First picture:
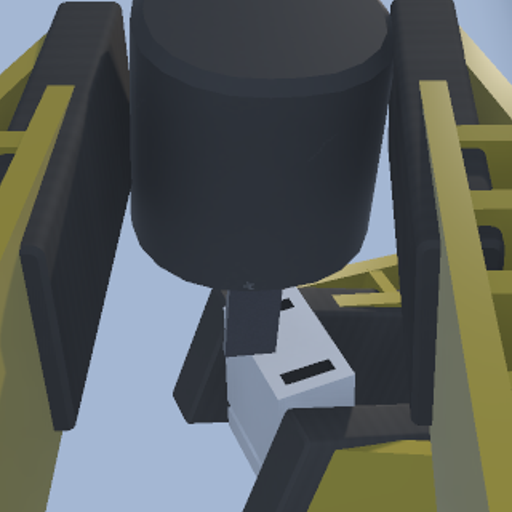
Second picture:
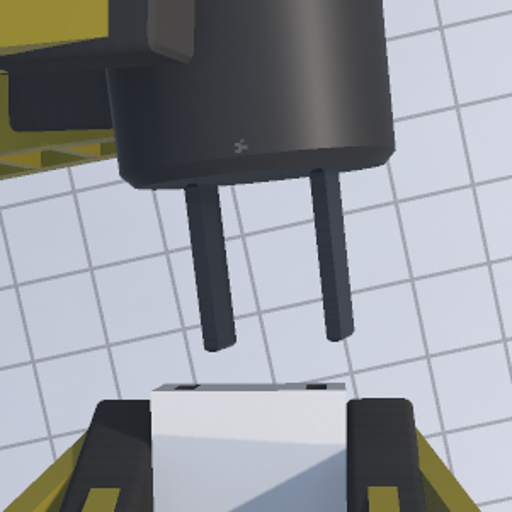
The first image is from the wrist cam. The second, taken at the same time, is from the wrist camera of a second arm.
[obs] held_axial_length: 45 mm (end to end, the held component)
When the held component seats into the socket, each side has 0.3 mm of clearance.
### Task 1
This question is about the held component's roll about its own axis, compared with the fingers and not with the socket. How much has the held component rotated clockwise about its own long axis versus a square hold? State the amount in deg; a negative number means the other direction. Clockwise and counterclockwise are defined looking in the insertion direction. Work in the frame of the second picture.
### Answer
-12
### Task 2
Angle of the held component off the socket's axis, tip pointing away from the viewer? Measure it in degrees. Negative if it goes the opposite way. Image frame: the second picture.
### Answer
2
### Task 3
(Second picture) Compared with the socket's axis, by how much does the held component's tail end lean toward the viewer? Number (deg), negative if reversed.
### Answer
2
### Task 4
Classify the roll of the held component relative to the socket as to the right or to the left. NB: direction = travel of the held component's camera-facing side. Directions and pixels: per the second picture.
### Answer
Left
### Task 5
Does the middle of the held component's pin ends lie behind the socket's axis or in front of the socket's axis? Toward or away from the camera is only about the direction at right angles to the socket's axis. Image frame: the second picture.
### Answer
Behind
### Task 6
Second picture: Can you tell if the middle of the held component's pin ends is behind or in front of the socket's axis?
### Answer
Behind
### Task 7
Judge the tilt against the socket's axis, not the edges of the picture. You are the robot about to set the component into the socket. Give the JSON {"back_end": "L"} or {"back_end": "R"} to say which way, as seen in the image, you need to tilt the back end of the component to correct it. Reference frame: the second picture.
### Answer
{"back_end": "R"}
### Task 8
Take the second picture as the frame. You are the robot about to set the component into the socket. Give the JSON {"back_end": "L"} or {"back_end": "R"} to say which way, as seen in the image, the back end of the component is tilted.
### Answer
{"back_end": "L"}
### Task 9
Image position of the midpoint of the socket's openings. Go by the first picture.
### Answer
(287, 339)
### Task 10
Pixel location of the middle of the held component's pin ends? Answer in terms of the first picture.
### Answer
(241, 315)
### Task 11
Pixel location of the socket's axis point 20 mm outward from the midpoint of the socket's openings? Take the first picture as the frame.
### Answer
(286, 216)
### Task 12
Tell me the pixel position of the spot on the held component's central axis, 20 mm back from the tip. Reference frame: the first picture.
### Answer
(250, 196)
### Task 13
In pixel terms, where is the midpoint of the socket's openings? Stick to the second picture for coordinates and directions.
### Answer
(251, 386)
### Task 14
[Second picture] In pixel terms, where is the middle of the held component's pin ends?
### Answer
(280, 344)
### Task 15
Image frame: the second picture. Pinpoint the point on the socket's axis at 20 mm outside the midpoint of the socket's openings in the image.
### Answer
(248, 176)
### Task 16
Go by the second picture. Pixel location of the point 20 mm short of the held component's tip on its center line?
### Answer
(257, 140)
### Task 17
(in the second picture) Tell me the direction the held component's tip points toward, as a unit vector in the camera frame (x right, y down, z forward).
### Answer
[0.10, 0.97, 0.22]
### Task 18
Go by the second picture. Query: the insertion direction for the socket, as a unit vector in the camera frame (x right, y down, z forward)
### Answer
[0.00, 0.99, 0.17]
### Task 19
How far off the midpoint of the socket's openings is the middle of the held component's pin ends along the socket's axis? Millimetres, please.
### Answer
4.0 mm
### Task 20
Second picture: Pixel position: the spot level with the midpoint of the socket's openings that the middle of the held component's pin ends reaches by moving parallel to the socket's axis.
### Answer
(281, 383)
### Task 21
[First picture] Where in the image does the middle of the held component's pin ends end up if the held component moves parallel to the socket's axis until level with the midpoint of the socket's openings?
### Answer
(242, 338)
